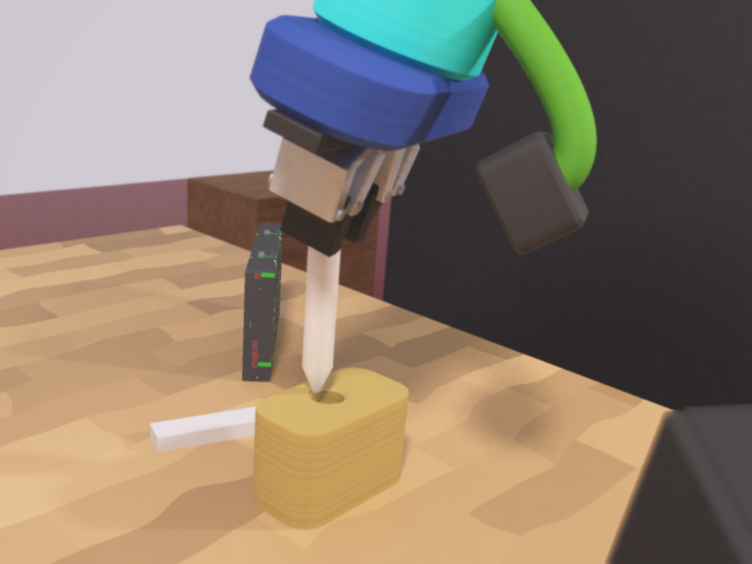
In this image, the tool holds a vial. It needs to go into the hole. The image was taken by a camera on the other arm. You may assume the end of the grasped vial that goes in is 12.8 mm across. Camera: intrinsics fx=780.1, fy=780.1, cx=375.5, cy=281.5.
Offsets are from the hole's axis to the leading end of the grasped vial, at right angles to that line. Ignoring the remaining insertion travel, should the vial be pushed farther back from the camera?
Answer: No.
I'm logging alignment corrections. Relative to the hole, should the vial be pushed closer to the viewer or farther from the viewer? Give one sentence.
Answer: It should be pushed closer to the viewer.
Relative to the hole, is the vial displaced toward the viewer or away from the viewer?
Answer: Away from the viewer
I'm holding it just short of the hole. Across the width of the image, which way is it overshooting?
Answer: To the left.
